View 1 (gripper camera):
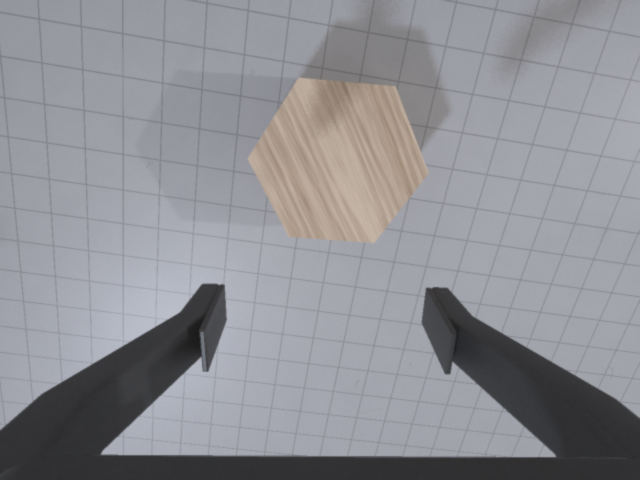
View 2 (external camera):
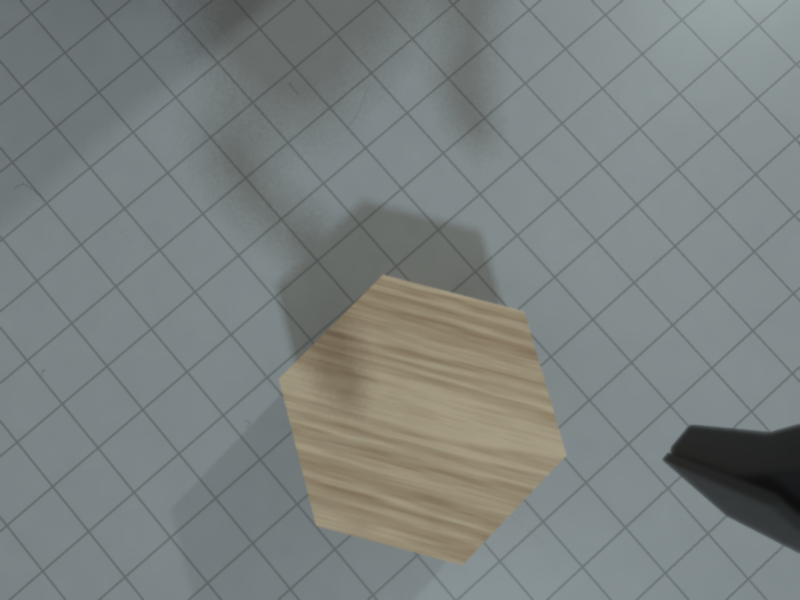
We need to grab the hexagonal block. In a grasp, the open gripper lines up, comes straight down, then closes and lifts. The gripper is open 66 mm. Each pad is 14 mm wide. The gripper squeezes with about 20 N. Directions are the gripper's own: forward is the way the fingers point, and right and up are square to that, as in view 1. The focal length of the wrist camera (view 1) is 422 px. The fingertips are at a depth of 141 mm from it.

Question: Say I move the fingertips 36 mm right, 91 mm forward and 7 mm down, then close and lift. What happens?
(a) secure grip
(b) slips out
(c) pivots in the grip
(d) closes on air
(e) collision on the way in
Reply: e

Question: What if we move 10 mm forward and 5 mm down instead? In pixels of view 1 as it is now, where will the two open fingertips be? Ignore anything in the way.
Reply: (232, 302) and (414, 304)

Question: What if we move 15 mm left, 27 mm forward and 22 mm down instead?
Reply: (204, 318) and (365, 321)

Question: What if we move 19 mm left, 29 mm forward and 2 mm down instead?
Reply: (192, 271) and (358, 274)

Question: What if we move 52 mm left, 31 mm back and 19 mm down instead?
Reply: (18, 413) and (258, 414)
